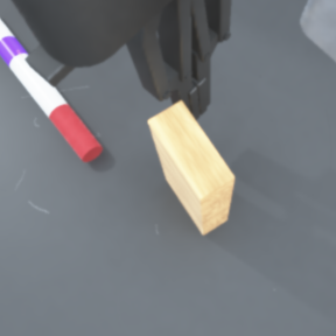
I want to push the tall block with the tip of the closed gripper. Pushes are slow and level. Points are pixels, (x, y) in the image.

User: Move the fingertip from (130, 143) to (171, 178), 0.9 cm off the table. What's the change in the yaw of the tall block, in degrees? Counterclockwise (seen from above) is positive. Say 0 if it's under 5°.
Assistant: 0
